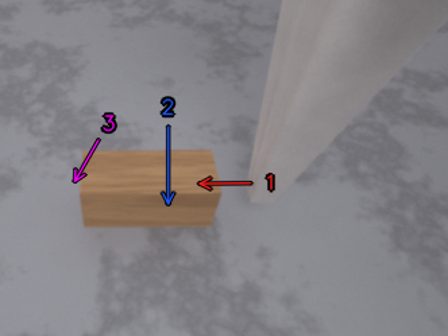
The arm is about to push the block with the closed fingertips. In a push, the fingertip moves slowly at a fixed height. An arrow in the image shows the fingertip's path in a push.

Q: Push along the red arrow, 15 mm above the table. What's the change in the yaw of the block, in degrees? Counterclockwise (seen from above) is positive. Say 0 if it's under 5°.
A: 0
